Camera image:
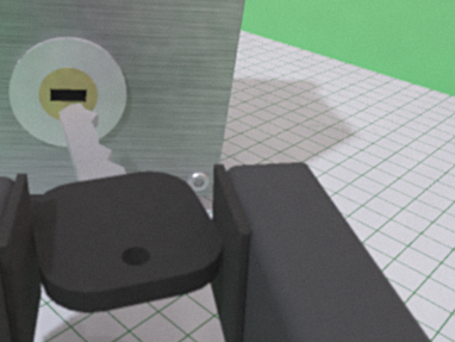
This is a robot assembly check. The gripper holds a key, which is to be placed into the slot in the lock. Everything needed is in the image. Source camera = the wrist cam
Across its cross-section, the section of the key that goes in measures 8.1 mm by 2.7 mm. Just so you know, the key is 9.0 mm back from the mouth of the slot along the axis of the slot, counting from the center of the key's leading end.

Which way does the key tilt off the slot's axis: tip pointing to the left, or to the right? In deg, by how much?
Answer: Left, 10 degrees
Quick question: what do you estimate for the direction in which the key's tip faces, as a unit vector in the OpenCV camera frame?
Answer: [-0.25, -0.45, 0.86]
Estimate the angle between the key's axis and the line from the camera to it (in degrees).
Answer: 26 degrees
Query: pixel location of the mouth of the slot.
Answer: [68, 95]
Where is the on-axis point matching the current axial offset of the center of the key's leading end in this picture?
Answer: [67, 111]
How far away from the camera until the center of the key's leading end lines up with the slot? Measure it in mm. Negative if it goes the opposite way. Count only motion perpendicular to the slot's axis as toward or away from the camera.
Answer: 0
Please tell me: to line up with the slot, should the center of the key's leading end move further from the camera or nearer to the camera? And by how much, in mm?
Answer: 0 mm
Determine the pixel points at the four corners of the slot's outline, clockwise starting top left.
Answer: [50, 88], [86, 89], [86, 102], [50, 101]
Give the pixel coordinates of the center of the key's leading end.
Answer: [75, 109]
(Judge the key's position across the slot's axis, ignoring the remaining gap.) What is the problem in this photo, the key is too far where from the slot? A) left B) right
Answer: B
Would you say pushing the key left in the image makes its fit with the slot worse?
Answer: No
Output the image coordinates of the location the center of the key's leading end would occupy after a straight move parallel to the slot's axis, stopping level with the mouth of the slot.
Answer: [76, 94]
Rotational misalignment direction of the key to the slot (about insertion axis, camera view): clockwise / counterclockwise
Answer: counterclockwise
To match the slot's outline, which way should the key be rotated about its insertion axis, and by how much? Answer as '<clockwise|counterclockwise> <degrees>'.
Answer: clockwise 5
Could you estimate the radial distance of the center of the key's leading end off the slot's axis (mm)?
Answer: 2 mm
